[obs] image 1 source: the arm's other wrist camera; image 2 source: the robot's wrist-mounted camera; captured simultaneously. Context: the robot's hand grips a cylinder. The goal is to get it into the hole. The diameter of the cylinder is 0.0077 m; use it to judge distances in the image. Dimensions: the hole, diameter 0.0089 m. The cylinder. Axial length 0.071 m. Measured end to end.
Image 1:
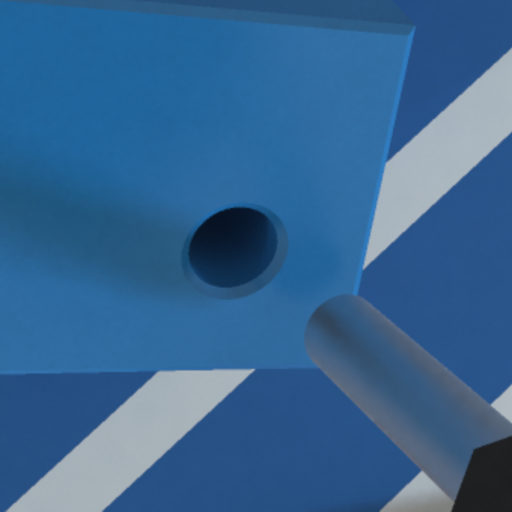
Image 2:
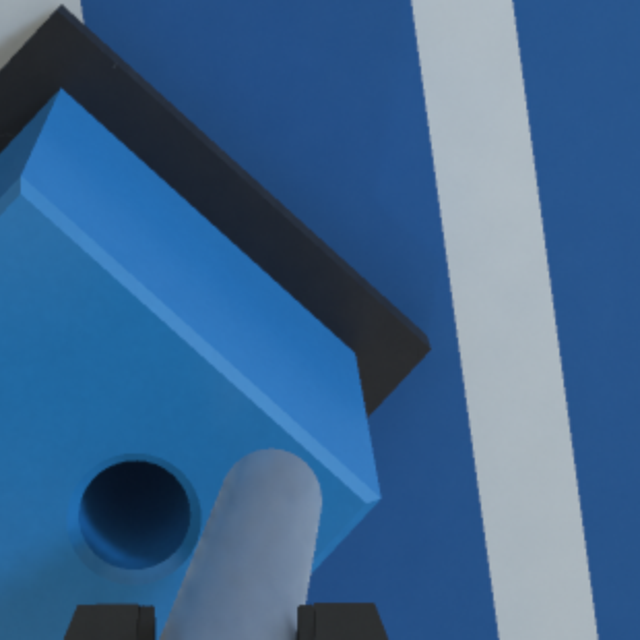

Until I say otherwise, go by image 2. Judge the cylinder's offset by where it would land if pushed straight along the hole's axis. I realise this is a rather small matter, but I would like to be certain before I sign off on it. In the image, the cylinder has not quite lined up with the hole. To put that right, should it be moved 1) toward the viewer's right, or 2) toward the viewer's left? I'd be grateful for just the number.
2
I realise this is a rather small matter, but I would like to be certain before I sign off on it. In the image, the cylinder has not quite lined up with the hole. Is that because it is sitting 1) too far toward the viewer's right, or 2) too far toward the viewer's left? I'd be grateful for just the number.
1
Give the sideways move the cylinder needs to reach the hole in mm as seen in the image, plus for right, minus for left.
-10 mm
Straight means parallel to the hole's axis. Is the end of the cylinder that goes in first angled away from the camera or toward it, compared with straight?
away
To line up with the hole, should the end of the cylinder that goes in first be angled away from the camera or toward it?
toward
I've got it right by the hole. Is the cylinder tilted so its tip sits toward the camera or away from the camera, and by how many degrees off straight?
Tip away from the camera, 9°
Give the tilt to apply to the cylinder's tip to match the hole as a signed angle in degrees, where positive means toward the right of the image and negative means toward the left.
-5°
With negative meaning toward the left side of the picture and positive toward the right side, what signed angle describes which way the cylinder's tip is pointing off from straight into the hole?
+5°
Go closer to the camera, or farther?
Farther.
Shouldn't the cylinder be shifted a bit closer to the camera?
No
